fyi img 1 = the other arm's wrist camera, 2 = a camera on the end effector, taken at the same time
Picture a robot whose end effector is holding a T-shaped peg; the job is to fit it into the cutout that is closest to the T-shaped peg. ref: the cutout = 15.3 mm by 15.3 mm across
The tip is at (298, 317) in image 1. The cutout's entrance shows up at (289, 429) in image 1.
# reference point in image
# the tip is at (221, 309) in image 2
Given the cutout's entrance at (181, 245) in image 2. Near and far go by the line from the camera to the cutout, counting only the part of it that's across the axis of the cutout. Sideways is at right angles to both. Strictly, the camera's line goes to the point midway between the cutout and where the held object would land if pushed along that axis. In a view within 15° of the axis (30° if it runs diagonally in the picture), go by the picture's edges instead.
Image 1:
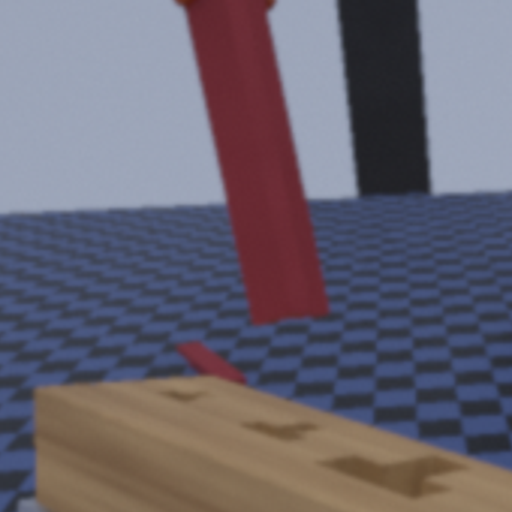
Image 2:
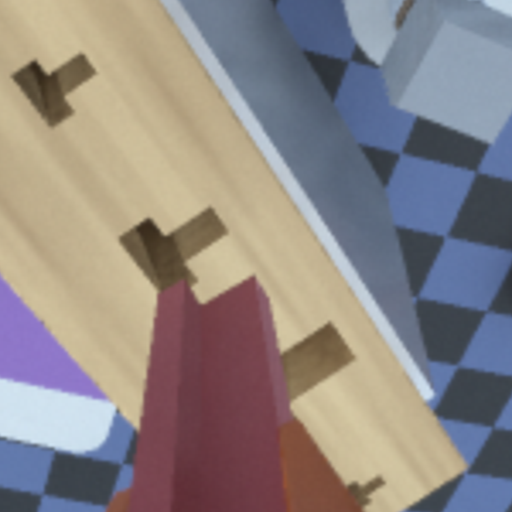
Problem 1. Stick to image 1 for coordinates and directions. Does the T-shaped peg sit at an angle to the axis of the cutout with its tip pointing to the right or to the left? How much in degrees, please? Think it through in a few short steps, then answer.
Tip at (298, 317)
50 mm back along its center line: (246, 70)
If it were straight, that would be at (314, 58)
The difference has a component of 69.5 px to the left
At about 5.32 px/mm, that's 69.5 / 5.32 = 13.1 mm
Its back end leans asin(13.1 / 50) = 15° that way, so its tip points to the right
Answer: 15° right

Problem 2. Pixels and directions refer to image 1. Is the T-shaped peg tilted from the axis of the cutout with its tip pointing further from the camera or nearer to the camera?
nearer

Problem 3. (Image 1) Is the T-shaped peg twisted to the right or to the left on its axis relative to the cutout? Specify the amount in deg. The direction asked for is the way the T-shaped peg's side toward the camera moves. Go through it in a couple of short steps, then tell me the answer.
Across its tip, its midline runs from (272, 319) to (324, 315)
Matched to the cutout, that would run from (273, 319) to (323, 315)
So it's rolled about 2° to the left
Answer: 2° left

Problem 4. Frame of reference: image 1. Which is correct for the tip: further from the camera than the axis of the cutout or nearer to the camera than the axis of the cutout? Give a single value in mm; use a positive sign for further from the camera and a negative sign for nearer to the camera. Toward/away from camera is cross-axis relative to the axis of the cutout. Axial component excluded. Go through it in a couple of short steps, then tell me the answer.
Image 1: tip at (298, 317), cutout at (289, 429)
Image 2: tip at (221, 309), cutout at (181, 245)
Let g be the gap along the axis, d the offset away from image 1's camera, and s the offset to the right in image 1
s ≈ 0.6 mm
In image 1 it looks 23.3 mm out along the axis: 0.97 g + 0.24 d = 23.3
In image 2 it looks 10.9 mm out along the axis: 0.51 g - 0.74 d + 0.43 s = 10.9
Solving: g = 23.6 mm, d = 1.9 mm
Answer: 1.9

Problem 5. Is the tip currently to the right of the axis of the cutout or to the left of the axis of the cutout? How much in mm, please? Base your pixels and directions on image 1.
0.6 mm right

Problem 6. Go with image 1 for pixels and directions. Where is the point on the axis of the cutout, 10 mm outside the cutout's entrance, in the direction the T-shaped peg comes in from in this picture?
(292, 382)

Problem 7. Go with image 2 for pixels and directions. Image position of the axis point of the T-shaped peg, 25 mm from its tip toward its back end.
(224, 366)

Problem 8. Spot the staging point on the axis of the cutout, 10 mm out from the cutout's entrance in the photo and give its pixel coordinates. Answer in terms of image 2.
(194, 275)

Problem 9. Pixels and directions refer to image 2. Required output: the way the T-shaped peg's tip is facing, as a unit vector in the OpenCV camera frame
[-0.03, -0.17, 0.98]

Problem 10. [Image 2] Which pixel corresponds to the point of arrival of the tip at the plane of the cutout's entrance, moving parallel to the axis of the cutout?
(186, 234)

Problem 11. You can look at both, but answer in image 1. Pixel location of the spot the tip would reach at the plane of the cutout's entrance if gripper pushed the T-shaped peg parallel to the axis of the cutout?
(292, 427)
